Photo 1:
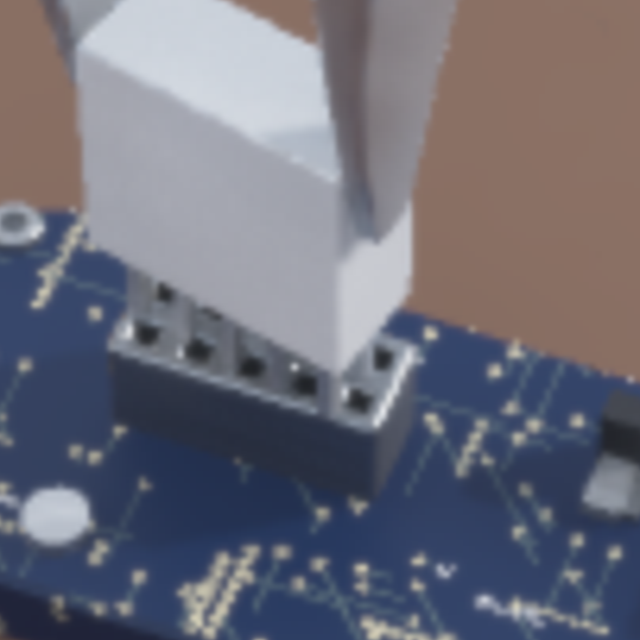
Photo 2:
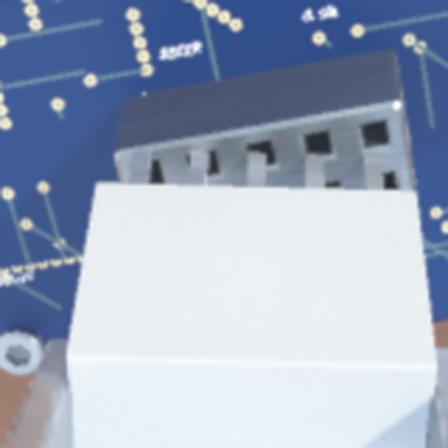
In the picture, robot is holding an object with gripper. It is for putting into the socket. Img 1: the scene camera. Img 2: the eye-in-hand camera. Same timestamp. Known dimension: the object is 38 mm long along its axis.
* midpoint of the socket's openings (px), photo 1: (261, 343)
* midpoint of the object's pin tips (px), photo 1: (250, 341)
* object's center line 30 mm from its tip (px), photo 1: (245, 129)
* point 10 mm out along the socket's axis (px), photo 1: (260, 275)
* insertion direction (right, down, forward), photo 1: [-0.03, 0.56, 0.83]
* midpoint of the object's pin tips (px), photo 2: (256, 186)
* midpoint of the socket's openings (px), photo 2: (266, 181)
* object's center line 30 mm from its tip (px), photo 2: (251, 369)
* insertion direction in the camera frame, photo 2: [0.03, -0.60, 0.80]
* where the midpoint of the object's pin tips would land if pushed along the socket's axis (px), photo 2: (256, 186)
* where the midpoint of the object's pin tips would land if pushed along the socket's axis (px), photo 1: (250, 342)

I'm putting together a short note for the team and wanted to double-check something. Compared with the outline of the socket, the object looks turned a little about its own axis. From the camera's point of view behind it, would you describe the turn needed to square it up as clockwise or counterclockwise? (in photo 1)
Counterclockwise

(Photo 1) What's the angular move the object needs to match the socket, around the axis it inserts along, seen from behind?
13 degrees counterclockwise

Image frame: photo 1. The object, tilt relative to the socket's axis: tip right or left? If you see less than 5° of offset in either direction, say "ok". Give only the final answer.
ok

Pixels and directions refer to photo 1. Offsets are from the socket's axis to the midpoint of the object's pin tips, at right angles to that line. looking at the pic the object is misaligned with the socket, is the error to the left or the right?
to the left

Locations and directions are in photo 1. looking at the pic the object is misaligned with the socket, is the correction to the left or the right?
to the right
